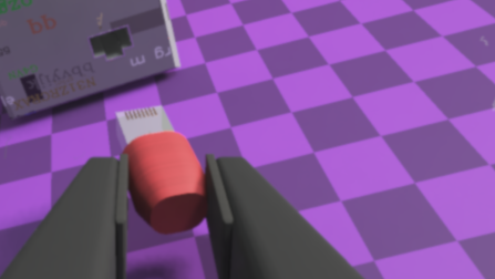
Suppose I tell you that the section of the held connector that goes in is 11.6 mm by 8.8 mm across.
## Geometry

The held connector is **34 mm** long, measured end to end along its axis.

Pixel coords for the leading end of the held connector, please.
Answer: (138,119)
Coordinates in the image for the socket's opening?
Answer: (110,41)
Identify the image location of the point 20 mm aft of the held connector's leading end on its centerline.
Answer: (160,170)
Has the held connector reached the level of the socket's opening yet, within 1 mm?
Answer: no
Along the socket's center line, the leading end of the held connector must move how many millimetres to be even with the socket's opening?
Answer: 39 mm
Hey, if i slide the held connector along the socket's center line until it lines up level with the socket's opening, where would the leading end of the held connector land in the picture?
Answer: (111,46)
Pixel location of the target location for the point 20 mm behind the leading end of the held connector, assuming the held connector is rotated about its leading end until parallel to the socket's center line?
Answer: (158,171)
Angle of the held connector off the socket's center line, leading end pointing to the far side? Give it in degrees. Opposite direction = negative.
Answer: 0
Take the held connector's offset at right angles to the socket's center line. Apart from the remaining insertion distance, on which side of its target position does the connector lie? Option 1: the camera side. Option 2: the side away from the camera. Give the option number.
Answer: 2
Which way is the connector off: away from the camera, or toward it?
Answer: away
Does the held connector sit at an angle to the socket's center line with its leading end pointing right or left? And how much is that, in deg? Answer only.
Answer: 2° left
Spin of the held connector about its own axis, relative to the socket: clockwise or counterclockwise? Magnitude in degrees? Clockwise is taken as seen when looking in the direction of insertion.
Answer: 12° clockwise
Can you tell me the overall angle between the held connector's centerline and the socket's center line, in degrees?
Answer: 2
